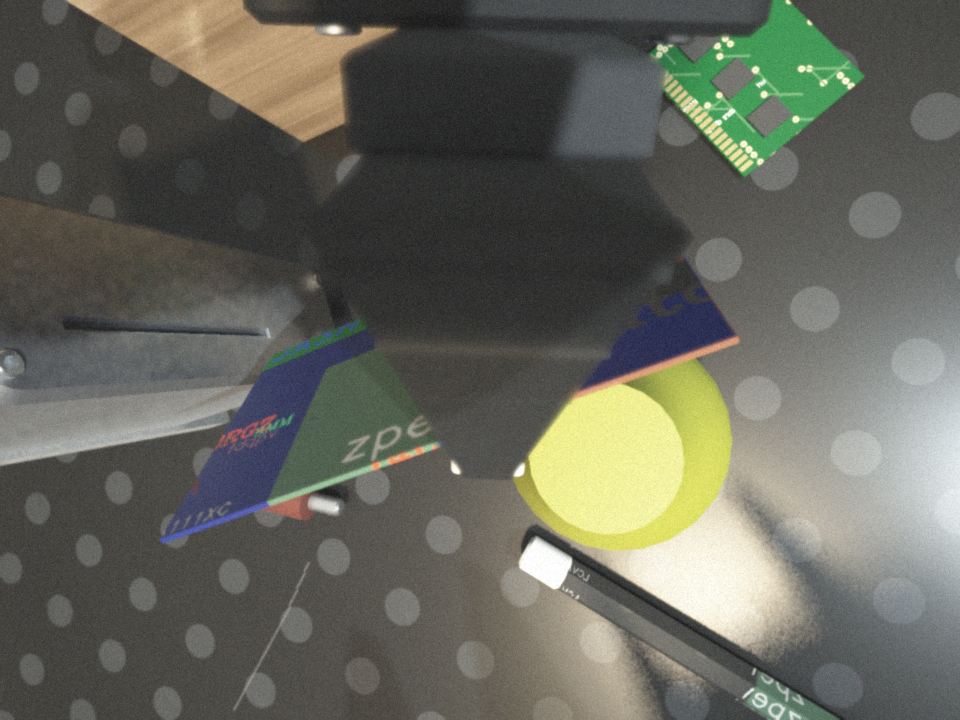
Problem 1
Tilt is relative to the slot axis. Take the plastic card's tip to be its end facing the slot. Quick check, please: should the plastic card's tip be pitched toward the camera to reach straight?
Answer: No
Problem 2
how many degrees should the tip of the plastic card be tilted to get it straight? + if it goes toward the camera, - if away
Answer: -2°
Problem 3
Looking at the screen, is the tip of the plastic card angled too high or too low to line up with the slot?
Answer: Too low
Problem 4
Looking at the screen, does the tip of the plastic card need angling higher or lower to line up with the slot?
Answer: Higher
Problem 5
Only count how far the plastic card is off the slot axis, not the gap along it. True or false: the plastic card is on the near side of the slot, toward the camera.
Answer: True
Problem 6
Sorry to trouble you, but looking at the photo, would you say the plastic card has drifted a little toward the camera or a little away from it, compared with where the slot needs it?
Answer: toward
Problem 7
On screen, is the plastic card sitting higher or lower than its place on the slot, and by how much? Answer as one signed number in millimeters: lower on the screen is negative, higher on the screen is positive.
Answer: -20.9 mm
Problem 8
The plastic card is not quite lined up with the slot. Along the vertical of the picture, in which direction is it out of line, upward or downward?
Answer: Downward
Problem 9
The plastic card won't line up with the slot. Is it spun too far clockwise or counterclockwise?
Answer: It's spun 33° too far counterclockwise.
